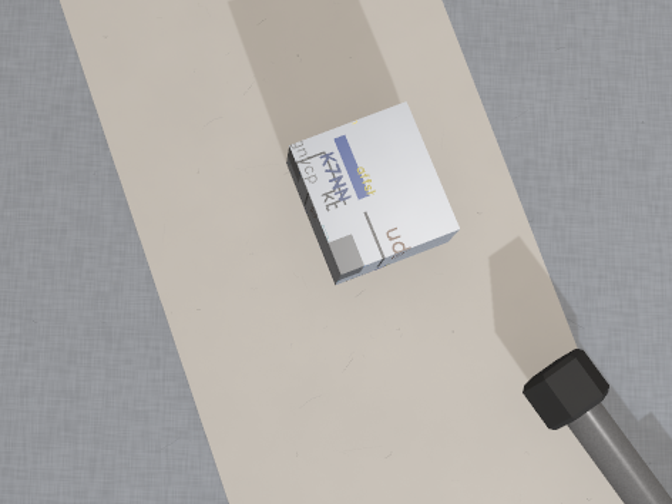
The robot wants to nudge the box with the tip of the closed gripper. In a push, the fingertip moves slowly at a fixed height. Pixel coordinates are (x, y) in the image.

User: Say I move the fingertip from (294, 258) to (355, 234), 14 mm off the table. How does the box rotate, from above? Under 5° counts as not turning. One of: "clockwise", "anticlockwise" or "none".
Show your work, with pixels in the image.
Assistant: In the image, it goes mostly right.
The center of mass is at (370, 194). Projected to the push's height, it's at (368, 198).
The push's line passes below the center of mass.
Pushing right, below the center of mass, turns it counterclockwise.
Answer: anticlockwise
